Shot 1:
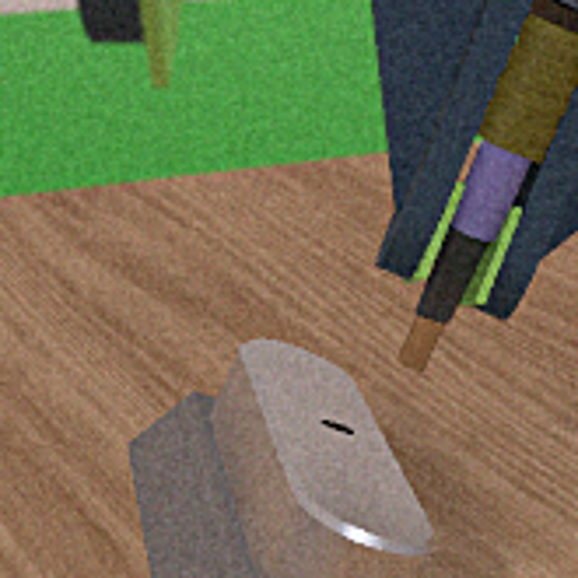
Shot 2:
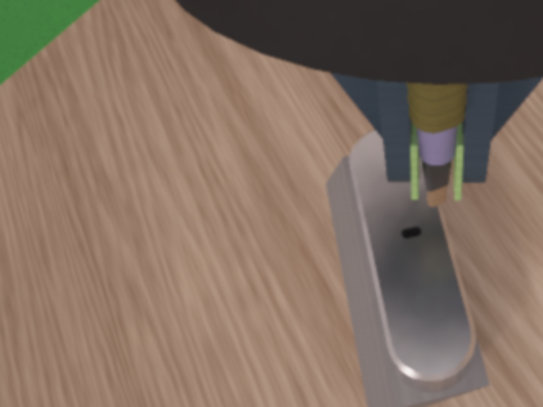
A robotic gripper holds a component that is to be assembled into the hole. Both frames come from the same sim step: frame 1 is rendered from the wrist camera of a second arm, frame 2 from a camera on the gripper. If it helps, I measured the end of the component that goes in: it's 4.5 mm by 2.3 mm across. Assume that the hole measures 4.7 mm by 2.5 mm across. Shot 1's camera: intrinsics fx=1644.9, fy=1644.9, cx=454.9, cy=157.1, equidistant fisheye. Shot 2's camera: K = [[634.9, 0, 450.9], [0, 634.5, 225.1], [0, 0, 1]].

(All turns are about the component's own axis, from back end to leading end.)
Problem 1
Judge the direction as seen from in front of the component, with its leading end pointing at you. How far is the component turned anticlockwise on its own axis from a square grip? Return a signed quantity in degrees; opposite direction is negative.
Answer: -24
